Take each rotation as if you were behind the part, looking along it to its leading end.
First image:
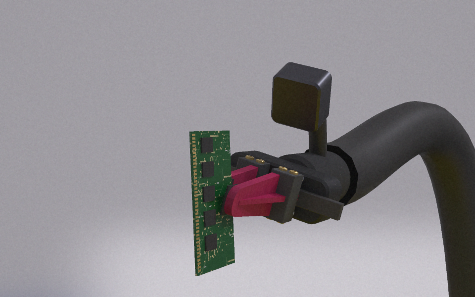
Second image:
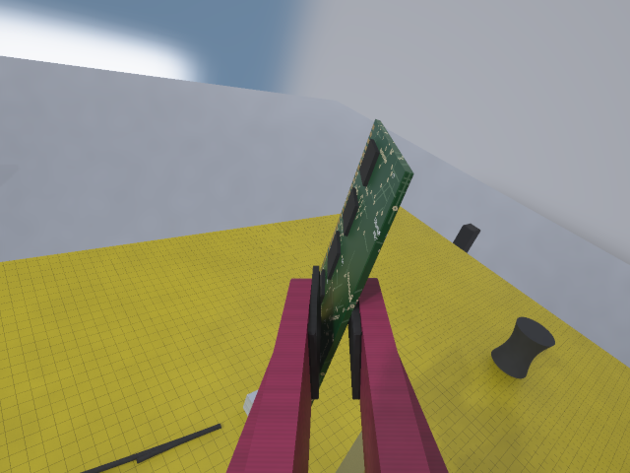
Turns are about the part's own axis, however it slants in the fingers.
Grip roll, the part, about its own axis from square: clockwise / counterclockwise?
clockwise
